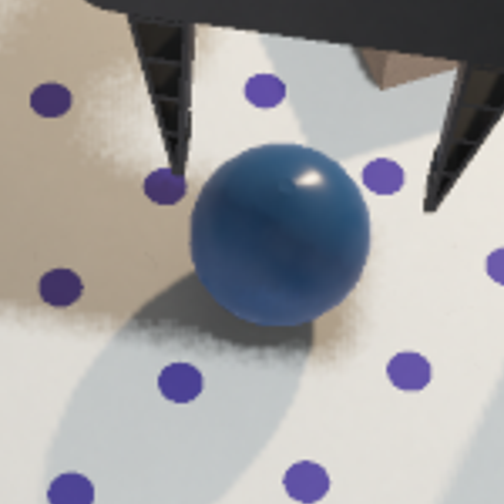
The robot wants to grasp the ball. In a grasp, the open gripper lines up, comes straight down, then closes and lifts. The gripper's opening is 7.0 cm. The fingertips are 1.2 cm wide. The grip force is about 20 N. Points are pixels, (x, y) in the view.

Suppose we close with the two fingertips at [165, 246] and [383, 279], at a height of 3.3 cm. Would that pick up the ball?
Yes
